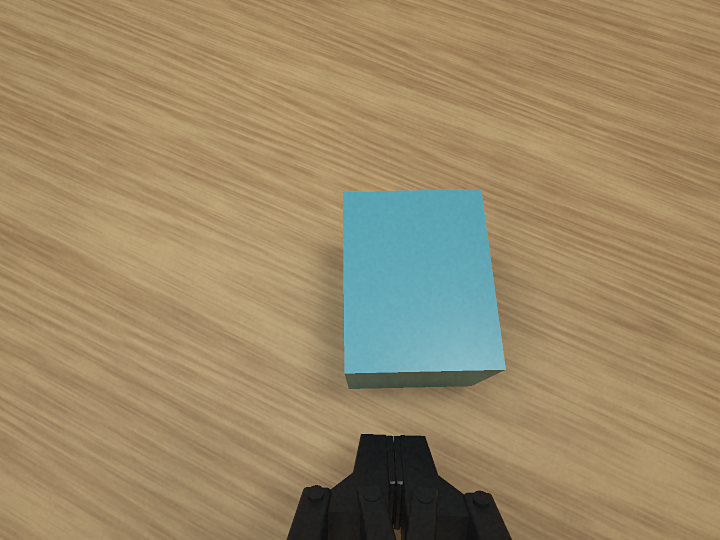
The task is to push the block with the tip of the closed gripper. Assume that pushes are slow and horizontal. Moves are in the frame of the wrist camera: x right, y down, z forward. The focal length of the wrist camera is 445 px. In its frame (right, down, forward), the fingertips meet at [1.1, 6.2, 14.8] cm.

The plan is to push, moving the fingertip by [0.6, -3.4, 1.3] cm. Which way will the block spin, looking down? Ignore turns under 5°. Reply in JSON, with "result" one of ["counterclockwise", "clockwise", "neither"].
{"result": "neither"}
